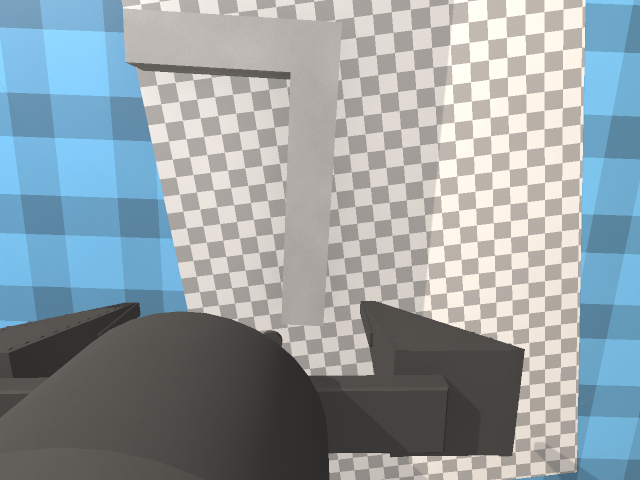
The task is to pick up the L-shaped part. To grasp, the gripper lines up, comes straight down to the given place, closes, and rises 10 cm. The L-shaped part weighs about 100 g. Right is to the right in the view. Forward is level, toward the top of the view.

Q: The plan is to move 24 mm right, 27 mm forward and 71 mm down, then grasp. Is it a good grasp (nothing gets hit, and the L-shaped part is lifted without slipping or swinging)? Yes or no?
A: Yes
